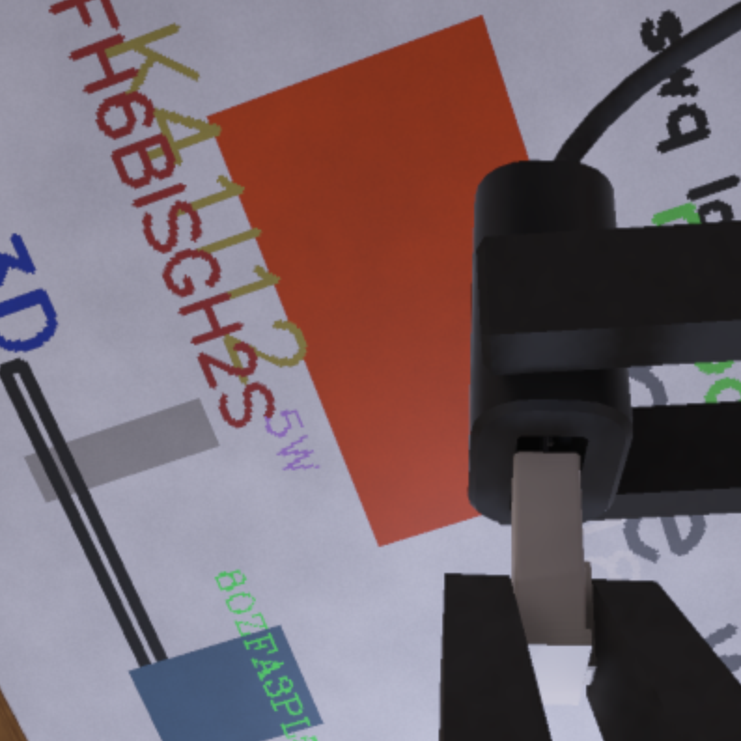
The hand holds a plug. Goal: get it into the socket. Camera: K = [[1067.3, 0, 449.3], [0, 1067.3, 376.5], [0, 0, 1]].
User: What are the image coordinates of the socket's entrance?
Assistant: [546, 476]

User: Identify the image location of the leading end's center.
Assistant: [543, 489]

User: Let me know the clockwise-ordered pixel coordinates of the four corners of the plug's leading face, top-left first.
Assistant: [513, 450], [579, 451], [569, 523], [510, 522]

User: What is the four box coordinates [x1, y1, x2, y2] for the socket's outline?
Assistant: [508, 435, 589, 513]

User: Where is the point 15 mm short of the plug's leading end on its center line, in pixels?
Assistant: [545, 592]

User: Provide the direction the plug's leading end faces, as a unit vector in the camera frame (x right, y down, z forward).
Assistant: [0.03, -0.83, 0.56]

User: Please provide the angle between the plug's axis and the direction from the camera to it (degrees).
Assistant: 62°

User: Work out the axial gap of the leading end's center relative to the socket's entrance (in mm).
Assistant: 0.3 mm

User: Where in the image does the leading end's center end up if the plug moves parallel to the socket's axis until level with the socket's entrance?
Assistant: [543, 487]

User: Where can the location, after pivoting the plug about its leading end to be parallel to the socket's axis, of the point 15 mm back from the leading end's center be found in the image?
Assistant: [545, 592]

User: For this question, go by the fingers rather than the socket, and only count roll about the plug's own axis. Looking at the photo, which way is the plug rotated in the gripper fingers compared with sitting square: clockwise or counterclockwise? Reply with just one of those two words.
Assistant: counterclockwise

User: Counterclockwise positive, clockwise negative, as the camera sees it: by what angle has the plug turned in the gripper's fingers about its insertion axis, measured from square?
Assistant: 3°

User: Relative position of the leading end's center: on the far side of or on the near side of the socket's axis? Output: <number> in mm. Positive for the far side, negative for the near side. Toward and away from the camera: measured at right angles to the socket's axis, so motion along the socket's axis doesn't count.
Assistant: 3.0

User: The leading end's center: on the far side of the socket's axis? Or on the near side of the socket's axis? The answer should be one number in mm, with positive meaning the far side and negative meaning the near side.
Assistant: 3.0

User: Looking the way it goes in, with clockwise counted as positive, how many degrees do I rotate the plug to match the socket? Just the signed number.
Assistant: +2

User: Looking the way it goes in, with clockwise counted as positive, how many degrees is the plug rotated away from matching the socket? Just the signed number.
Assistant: -2

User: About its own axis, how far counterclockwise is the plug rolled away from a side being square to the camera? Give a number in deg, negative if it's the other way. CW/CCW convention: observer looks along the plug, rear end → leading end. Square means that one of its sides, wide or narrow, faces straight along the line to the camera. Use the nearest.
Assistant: -3
